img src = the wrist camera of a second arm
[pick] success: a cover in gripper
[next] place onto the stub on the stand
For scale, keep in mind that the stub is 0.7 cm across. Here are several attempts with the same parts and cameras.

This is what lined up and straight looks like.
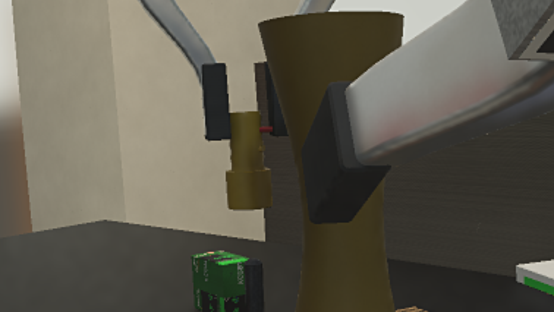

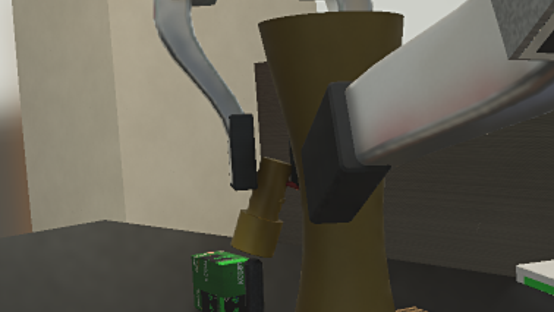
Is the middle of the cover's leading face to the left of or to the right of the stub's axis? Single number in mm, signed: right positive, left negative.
-0.3
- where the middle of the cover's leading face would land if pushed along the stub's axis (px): (252, 258)

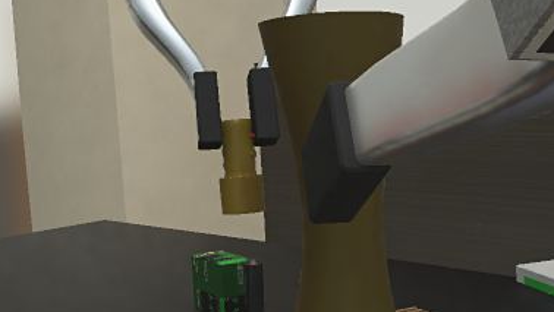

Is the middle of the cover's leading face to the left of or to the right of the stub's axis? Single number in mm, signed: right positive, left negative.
-2.4

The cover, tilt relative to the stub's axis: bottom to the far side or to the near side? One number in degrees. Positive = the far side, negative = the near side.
-4
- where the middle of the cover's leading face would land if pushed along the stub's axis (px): (246, 255)

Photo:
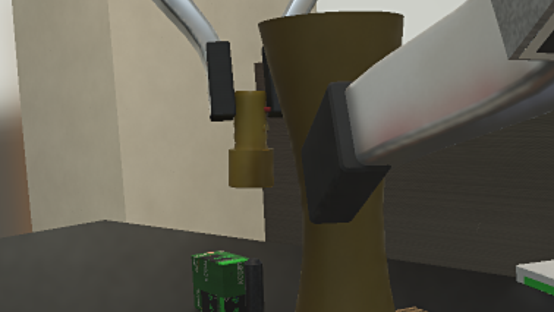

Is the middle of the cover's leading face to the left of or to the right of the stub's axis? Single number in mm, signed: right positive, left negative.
0.9
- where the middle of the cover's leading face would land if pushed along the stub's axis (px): (255, 257)

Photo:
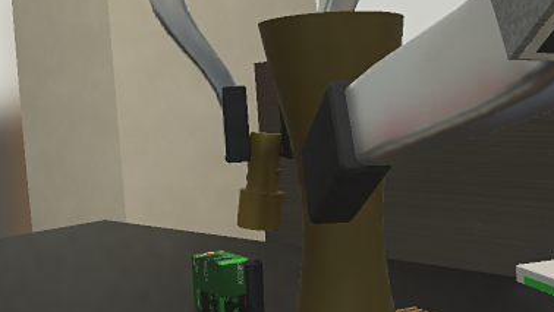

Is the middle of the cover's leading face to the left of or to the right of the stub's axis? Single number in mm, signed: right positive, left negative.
2.8
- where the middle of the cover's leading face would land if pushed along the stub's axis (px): (260, 257)

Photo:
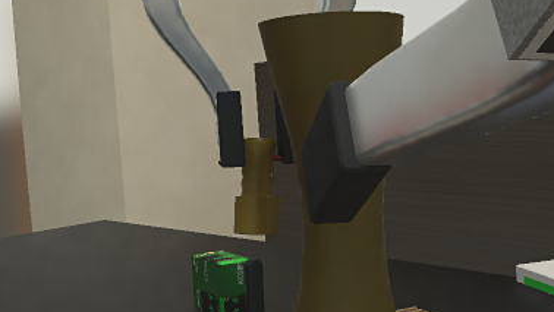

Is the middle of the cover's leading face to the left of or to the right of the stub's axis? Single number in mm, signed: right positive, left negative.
1.7

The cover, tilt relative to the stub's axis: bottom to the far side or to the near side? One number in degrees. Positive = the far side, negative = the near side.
-6
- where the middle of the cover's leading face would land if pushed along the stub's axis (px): (257, 259)

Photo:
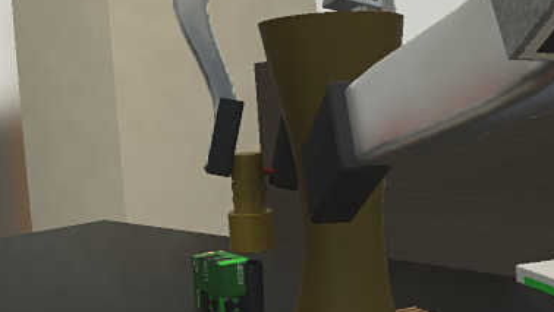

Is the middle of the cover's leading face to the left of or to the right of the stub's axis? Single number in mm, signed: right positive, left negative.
0.2

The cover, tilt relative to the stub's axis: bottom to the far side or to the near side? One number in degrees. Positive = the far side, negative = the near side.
2
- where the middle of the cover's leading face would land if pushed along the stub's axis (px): (253, 260)

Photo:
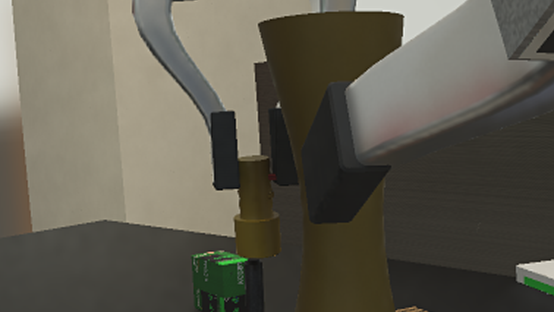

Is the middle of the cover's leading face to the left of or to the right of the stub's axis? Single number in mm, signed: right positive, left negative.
2.3

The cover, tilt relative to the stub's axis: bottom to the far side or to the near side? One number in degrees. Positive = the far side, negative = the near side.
6
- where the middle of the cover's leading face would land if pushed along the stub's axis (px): (259, 260)
